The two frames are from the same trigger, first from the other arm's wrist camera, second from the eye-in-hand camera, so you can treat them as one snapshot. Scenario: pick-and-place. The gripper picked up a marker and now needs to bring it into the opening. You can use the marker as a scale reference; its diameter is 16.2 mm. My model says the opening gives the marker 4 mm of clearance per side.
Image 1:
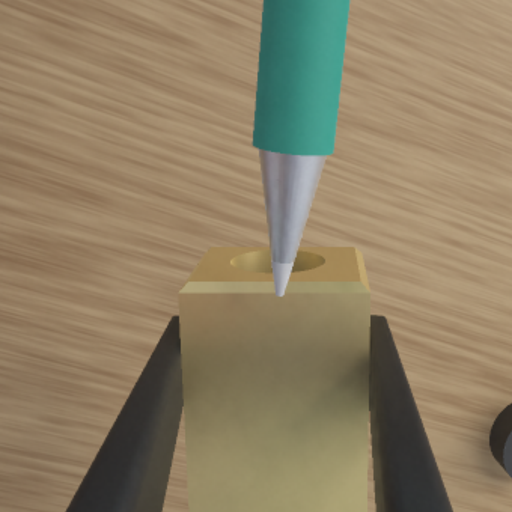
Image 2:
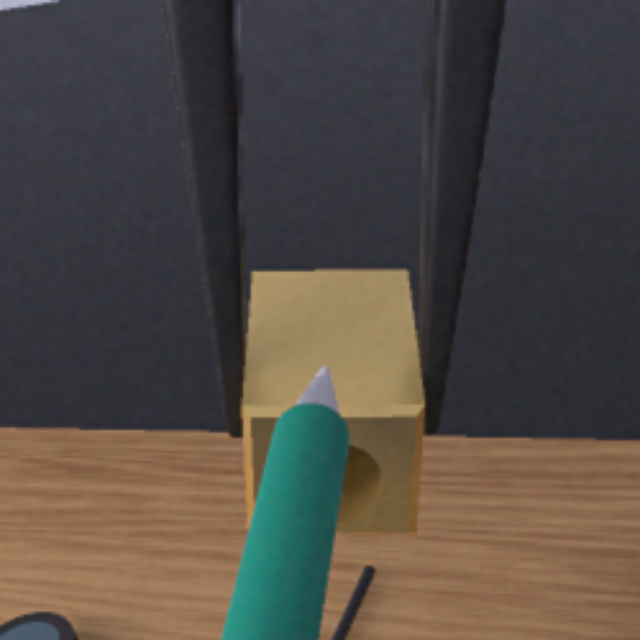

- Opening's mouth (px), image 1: (278, 260)
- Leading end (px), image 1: (279, 294)
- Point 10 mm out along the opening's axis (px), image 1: (277, 222)
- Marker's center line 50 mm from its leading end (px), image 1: (302, 49)
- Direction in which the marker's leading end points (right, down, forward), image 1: [-0.10, 0.95, 0.28]
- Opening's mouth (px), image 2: (334, 484)
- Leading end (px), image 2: (325, 369)
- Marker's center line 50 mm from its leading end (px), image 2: (301, 485)
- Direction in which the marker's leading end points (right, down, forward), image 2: [0.13, -0.61, 0.78]
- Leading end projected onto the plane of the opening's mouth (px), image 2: (325, 366)
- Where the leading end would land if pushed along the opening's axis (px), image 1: (279, 299)
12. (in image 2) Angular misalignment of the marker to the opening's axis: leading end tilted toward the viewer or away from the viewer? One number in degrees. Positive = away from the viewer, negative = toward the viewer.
3
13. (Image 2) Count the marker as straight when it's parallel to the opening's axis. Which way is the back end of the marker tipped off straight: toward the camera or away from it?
The back end is tipped toward the camera.
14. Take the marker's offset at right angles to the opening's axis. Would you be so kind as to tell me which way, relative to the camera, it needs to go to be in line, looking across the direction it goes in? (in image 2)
Away from the camera
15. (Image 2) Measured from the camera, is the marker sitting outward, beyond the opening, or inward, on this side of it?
Inward
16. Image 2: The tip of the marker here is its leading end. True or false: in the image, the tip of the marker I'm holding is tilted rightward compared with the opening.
True
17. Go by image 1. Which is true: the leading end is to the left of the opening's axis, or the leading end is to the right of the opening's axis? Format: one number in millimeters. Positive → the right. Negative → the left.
0
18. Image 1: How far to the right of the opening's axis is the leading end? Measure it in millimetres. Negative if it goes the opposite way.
0
